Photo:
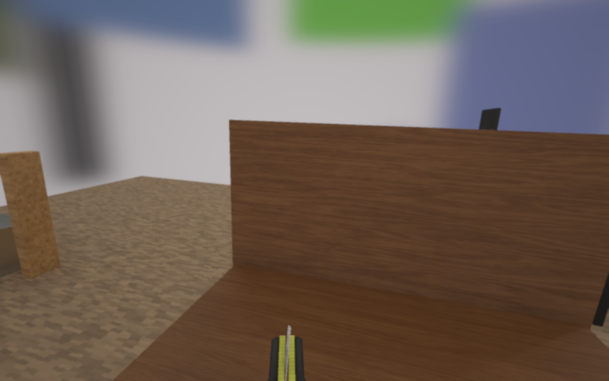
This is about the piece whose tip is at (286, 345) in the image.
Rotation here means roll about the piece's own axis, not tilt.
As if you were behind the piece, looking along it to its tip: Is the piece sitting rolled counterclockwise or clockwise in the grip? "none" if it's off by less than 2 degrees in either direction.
clockwise
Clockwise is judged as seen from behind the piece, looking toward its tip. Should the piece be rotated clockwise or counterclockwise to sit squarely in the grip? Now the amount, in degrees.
5 degrees counterclockwise
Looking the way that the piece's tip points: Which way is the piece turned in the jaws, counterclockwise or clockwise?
clockwise
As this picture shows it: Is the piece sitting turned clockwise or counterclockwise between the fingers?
clockwise
